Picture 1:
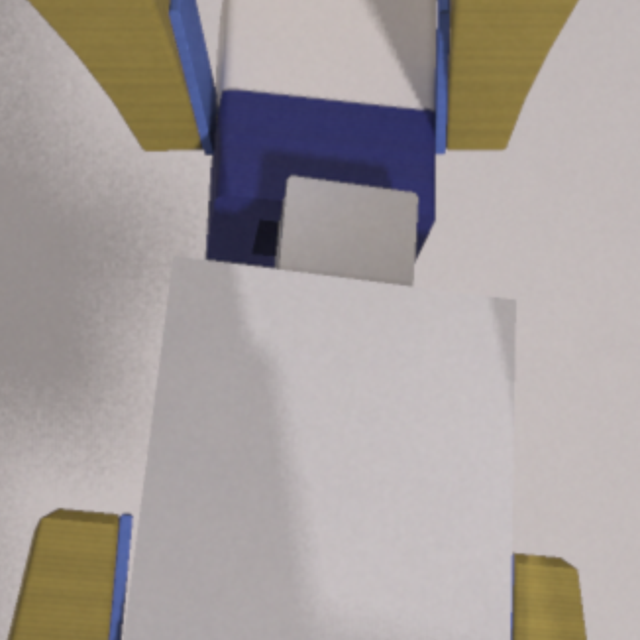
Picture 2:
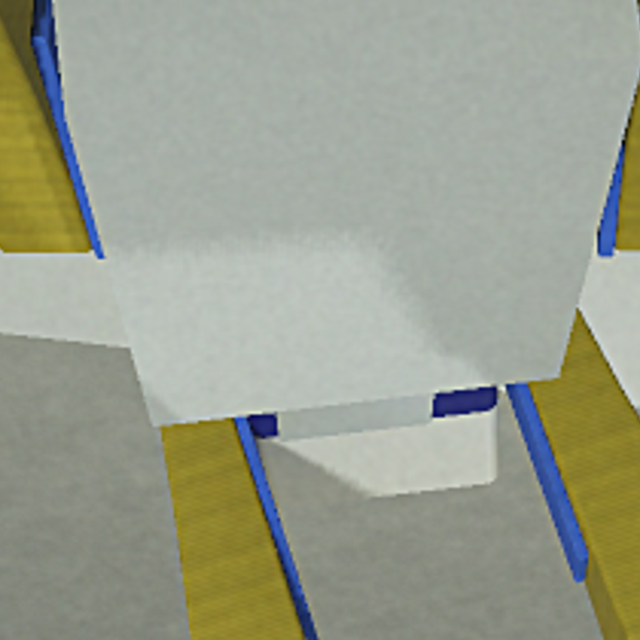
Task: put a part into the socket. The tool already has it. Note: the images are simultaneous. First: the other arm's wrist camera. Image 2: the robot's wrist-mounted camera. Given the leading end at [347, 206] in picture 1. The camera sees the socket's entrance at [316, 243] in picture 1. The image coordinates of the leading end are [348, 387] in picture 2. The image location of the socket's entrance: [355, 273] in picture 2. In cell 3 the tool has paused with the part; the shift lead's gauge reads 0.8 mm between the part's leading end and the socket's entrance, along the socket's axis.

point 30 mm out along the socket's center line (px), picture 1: [307, 538]
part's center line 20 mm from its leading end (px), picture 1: [333, 402]
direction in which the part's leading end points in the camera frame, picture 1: [0.05, -0.91, 0.42]
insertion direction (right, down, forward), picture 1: [0.01, -0.95, 0.32]
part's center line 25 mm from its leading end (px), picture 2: [348, 269]
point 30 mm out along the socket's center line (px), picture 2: [326, 73]
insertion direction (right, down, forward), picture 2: [0.03, 0.31, 0.95]
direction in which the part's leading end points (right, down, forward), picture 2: [-0.04, 0.23, 0.97]
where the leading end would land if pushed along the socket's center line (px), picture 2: [349, 391]
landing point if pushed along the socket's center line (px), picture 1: [347, 198]
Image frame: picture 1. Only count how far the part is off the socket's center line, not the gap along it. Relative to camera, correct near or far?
Far
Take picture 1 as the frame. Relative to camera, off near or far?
Near
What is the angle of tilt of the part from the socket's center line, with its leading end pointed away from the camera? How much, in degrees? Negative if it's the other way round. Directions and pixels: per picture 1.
+6
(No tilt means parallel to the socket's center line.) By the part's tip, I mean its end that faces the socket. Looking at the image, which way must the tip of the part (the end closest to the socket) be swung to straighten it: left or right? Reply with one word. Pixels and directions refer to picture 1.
left
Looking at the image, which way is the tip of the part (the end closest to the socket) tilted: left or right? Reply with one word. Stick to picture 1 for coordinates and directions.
right
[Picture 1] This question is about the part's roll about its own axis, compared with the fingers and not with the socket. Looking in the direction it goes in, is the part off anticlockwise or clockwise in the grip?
anticlockwise
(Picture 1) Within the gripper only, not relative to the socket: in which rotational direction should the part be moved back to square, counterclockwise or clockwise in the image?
Clockwise
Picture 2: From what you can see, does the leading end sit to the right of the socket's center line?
no
